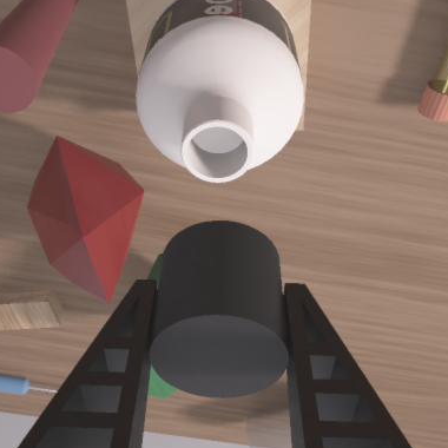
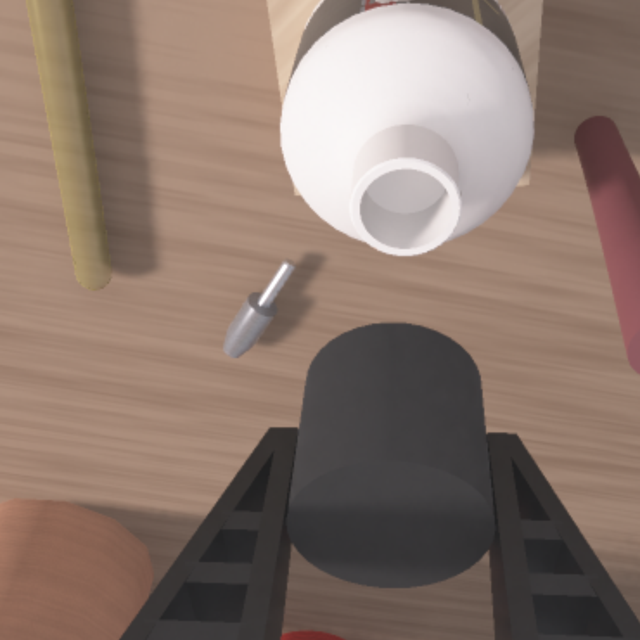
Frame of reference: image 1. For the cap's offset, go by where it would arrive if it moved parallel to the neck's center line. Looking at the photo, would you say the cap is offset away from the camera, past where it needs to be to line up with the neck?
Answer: No
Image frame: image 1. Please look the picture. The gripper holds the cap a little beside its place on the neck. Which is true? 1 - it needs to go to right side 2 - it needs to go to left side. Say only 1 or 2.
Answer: 2
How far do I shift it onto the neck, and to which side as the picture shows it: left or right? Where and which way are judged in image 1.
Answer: 1.4 mm to the left
